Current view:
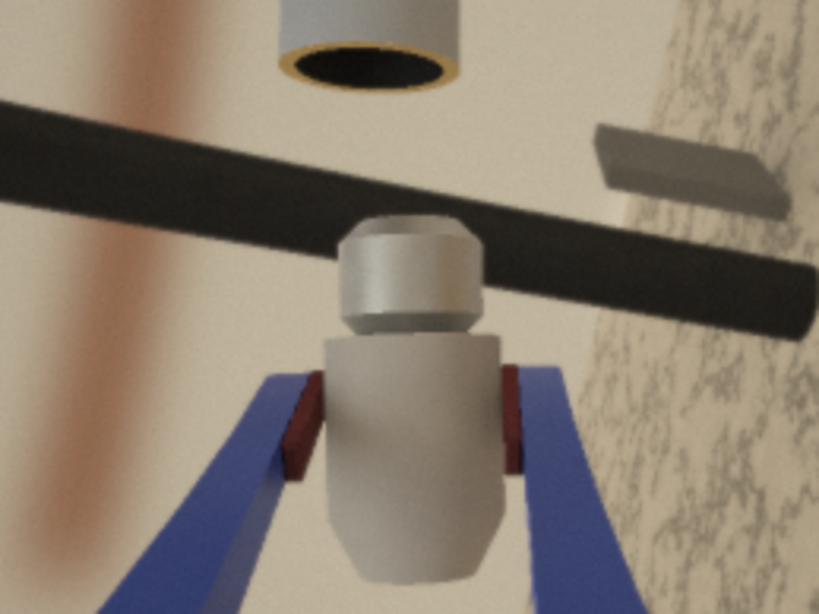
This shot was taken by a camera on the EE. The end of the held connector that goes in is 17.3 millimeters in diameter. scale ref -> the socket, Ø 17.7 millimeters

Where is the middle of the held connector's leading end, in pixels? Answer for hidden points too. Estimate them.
x=409, y=223
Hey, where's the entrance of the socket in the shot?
x=369, y=69
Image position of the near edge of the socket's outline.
x=368, y=47
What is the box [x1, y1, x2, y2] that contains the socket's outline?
[294, 47, 443, 89]
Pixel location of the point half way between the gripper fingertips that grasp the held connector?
x=415, y=382
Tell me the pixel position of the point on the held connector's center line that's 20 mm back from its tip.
x=413, y=388
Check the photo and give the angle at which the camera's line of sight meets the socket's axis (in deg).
74
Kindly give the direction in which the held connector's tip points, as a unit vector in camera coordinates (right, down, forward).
[-0.03, -1.00, 0.05]
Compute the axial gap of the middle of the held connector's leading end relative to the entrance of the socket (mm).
18.2
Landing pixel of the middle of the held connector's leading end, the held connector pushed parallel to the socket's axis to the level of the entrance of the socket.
x=410, y=74
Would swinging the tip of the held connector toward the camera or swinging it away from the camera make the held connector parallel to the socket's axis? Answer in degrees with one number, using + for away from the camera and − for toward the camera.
-2
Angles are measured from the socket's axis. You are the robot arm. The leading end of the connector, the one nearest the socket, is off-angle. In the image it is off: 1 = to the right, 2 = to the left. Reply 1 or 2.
2
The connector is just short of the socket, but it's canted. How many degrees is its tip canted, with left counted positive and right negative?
+2°
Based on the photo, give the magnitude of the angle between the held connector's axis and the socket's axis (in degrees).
3
